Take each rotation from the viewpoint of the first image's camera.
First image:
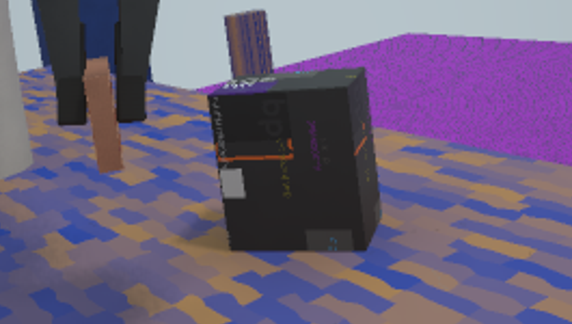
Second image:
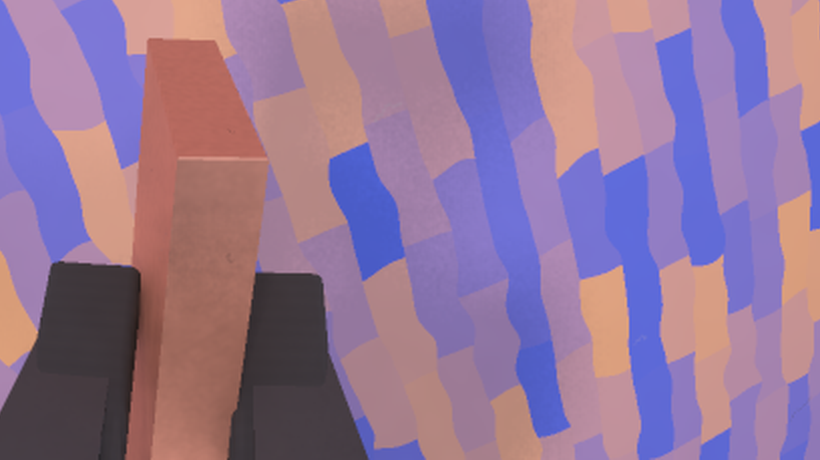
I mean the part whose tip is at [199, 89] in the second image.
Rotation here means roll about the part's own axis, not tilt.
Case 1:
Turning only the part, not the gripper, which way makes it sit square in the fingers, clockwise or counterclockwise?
clockwise

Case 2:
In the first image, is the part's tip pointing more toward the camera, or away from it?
toward

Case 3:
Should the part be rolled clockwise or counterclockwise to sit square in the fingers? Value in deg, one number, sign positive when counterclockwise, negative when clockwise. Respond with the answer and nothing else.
-8
